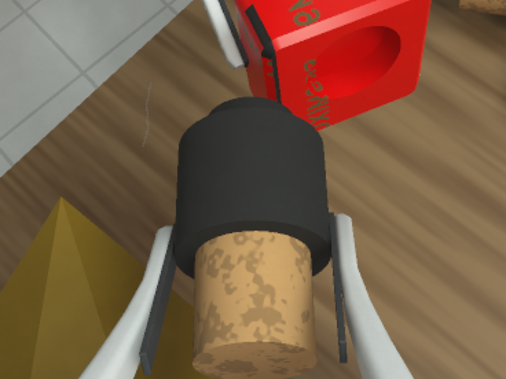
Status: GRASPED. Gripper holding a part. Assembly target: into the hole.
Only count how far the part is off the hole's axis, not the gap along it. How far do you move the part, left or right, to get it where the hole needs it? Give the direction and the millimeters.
24.0 mm right
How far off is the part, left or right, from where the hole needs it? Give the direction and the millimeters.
24.0 mm left
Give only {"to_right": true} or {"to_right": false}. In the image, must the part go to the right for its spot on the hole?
{"to_right": true}
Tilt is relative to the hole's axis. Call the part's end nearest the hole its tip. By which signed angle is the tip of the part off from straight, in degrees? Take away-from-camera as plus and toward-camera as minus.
+8°
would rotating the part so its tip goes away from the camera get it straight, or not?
no
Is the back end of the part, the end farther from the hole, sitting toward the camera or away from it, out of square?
Toward the camera
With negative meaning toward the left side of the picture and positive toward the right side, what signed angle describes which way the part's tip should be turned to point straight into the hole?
-19°
